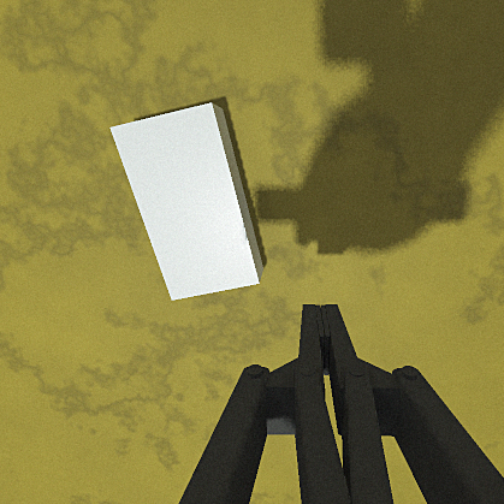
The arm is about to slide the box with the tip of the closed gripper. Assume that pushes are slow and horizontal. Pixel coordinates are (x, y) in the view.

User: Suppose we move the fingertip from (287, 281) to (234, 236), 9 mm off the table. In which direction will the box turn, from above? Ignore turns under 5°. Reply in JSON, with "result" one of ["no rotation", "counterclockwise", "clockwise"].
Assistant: {"result": "clockwise"}
